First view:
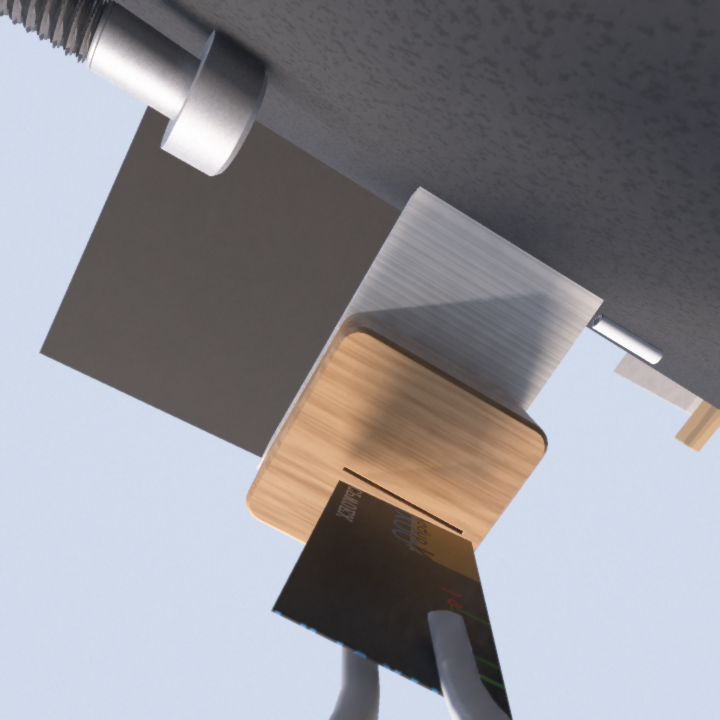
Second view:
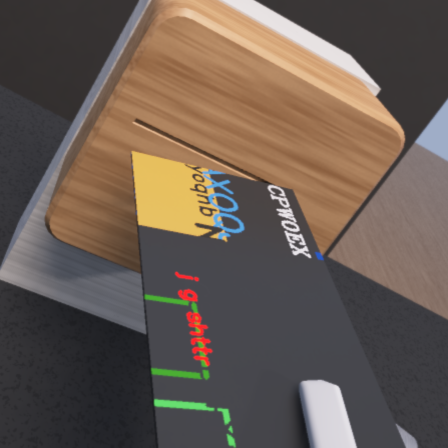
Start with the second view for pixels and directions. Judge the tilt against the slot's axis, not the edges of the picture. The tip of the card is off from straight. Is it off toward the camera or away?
toward
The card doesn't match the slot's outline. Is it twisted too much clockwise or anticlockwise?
anticlockwise
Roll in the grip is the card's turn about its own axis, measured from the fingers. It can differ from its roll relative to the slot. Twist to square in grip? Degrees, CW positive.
-25.4°
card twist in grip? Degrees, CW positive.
+25.4°
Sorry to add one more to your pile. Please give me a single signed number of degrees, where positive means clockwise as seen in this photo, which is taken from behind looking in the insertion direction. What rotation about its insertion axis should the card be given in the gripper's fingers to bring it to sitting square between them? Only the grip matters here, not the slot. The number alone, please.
-25.4
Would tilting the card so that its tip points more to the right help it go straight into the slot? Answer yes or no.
yes
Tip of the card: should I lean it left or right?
Right.
